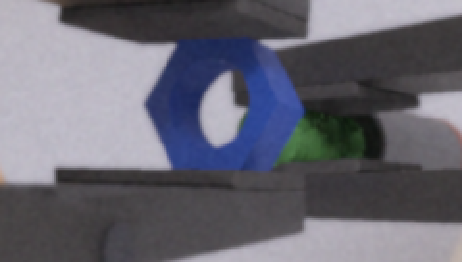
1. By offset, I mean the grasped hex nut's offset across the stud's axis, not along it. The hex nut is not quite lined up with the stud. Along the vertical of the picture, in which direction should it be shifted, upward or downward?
Downward
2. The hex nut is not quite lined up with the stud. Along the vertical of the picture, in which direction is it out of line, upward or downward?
Upward
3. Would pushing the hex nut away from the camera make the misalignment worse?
No
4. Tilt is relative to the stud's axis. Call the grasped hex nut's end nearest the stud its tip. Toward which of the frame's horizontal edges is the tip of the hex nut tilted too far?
Toward the bottom edge
